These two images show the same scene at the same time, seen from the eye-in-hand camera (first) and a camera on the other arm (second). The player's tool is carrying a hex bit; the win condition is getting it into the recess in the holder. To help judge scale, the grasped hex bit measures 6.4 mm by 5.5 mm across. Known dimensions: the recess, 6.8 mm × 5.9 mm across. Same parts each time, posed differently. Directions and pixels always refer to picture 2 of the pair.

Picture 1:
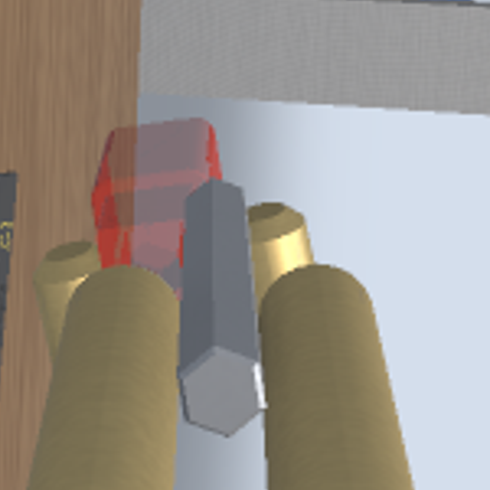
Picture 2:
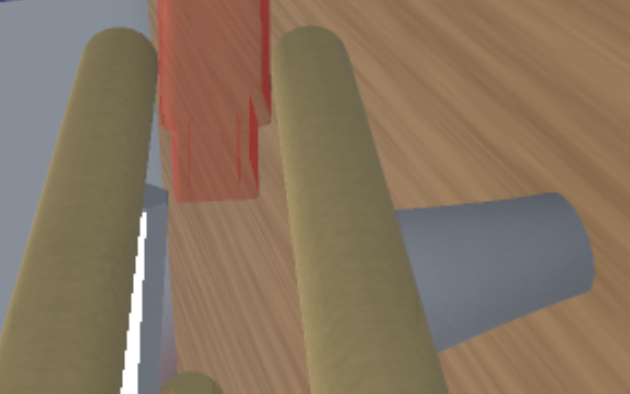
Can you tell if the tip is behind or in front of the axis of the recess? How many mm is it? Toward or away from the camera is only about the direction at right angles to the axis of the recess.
7.9 mm behind
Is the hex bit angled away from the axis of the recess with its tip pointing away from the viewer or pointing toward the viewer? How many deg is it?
8 deg toward
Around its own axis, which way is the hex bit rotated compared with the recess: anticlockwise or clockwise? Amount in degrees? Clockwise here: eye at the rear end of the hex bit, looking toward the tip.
1 deg anticlockwise
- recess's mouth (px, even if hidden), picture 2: (214, 180)

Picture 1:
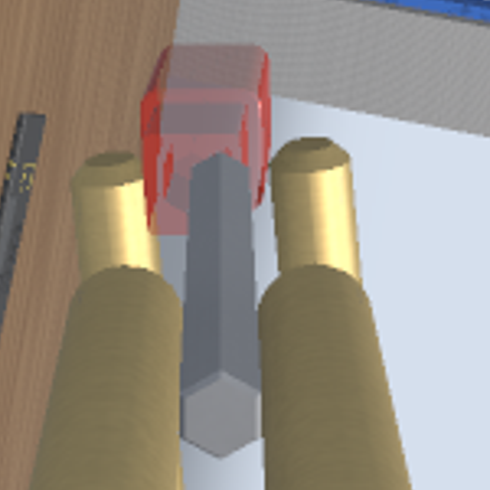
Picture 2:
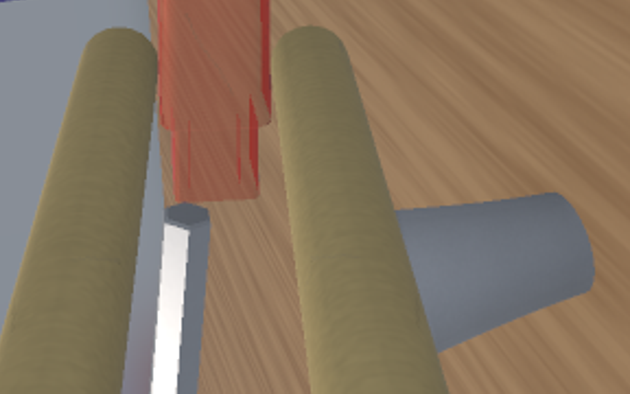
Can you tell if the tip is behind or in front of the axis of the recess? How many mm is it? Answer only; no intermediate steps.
2.2 mm behind
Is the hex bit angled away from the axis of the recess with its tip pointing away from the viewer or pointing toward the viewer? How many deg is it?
3 deg toward
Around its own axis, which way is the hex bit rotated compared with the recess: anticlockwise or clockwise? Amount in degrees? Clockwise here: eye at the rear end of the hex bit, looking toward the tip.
2 deg clockwise
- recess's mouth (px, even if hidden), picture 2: (214, 180)

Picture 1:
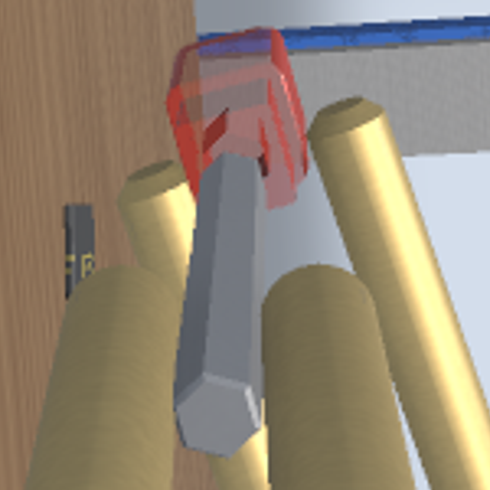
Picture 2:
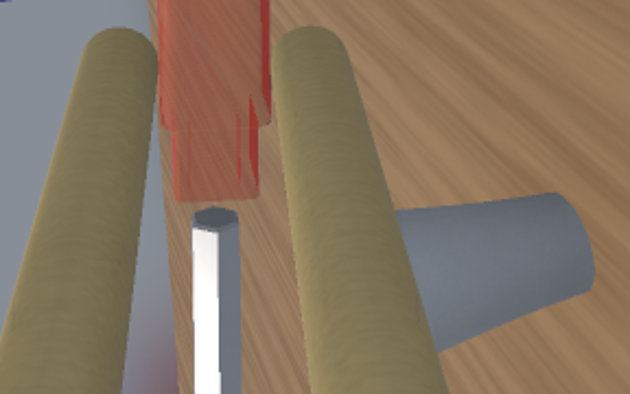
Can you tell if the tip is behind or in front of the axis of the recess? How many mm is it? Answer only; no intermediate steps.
0.1 mm behind
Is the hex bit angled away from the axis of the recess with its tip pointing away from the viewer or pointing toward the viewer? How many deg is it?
0 deg
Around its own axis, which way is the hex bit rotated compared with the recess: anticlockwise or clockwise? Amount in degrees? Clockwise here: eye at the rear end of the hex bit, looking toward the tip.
0 deg
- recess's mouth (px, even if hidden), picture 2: (214, 180)

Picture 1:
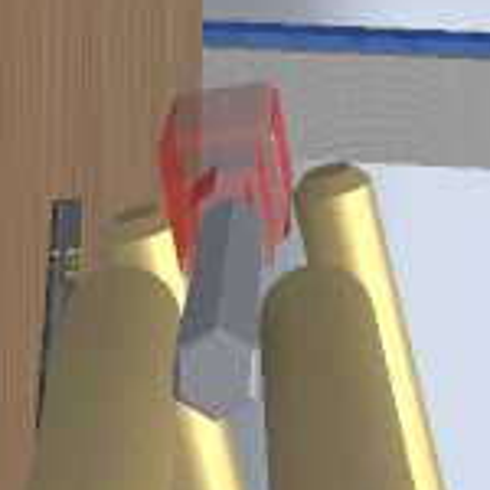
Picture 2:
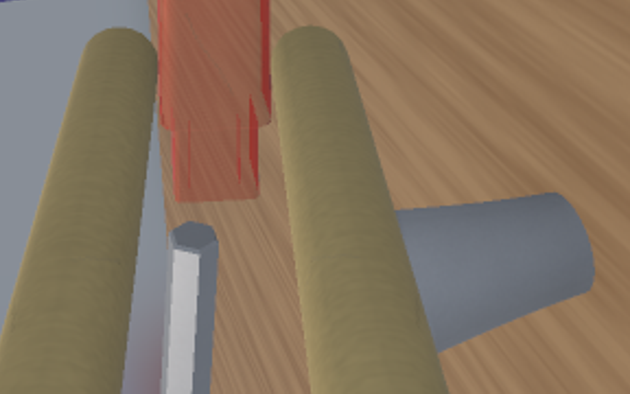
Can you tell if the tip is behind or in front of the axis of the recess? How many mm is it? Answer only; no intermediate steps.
2.2 mm behind
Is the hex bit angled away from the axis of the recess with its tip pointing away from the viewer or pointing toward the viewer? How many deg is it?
9 deg toward
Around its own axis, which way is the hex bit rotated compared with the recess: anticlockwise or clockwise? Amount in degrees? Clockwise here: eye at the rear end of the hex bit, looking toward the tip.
10 deg clockwise
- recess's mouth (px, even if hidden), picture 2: (214, 180)
